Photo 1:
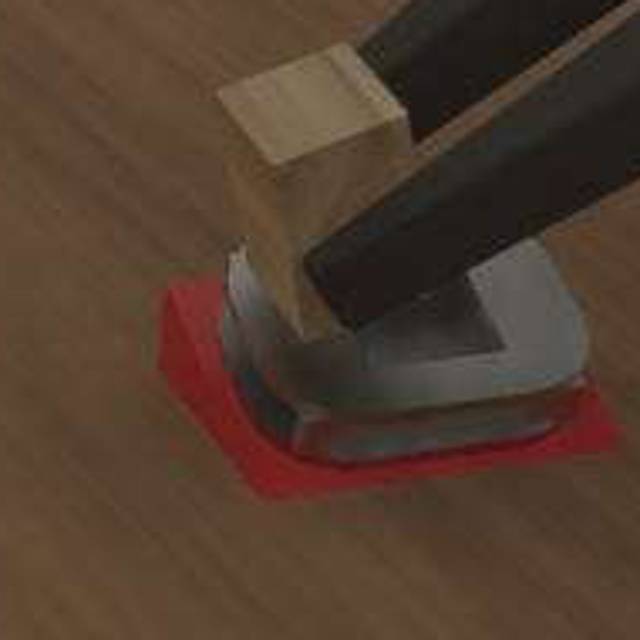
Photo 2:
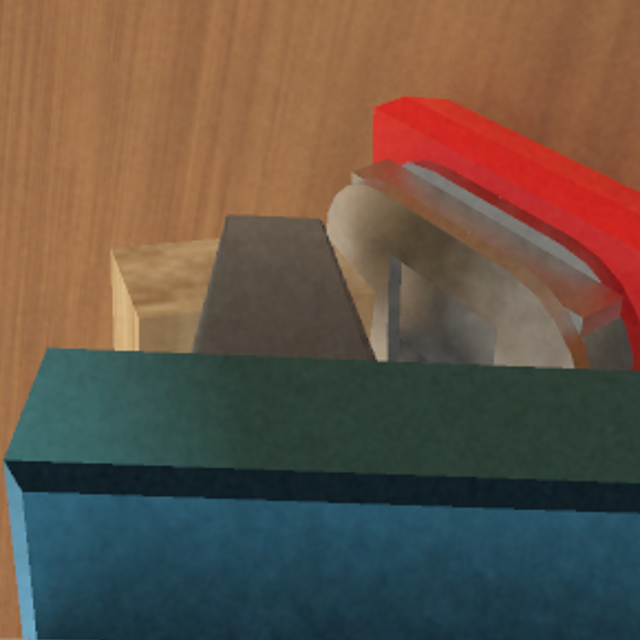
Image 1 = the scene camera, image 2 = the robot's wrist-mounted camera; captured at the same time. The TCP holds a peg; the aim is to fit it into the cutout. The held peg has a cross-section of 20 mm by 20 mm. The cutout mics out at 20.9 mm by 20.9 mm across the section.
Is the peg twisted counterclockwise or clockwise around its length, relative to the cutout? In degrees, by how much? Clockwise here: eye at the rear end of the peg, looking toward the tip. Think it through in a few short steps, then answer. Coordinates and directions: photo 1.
Across its tip, its midline runs from (275,304) to (404,252)
Matched to the cutout, that would run from (273,300) to (406,255)
So it's rolled about 5° counterclockwise
So: counterclockwise, 5°
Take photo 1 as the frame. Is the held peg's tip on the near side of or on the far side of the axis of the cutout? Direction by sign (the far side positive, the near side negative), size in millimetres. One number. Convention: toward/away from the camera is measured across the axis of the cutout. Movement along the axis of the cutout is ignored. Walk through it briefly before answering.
Photo 1: tip at (340,278), cutout at (414,308)
Photo 2: tip at (340,322), cutout at (436,351)
Let g be the gap along the axis, d the offset away from photo 1's camera, and s the offset to the right in photo 1
s ≈ -11.2 mm
In photo 1 it looks 1.7 mm out along the axis: 0.75 g + 0.66 d + 0.01 s = 1.7
In photo 2 it looks 10.1 mm out along the axis: 0.85 g - 0.52 d - 0.11 s = 10.1
Solving: g = 7.1 mm, d = -5.4 mm
So: -5.4
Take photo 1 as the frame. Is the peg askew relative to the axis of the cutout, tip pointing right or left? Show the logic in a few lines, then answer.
Tip at (340,278)
30 mm back along its center line: (310,107)
If it were straight, that would be at (377,114)
The difference has a component of 66.7 px left
At about 7.39 px/mm, that's 66.7 / 7.39 = 9.0 mm
Its rear end leans asin(9.0 / 30) = 17° that way, so its tip points right
So: right
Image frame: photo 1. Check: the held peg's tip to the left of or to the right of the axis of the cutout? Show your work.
Tip at (340,278), cutout at (414,308)
Gap along the axis ≈ 7.2 mm
Pushed straight in, it lands at (331,315)
Its miss has a component of 78.9 px left
Scale that way ≈ 7.06 px/mm
Offset = 78.9 / 7.06 = 11.2 mm
So: left
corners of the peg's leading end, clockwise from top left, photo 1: (247,266), (374,215), (435,290), (305,343)
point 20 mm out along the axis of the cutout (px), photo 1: (440,203)
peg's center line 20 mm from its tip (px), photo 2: (204,338)
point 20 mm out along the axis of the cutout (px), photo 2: (317,411)
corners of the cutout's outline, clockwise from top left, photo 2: (389,254), (497,329), (483,449), (386,368)
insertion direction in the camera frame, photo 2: [0.84, -0.37, 0.40]
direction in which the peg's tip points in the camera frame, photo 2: [0.95, -0.11, 0.29]
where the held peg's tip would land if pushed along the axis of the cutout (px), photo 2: (379,303)
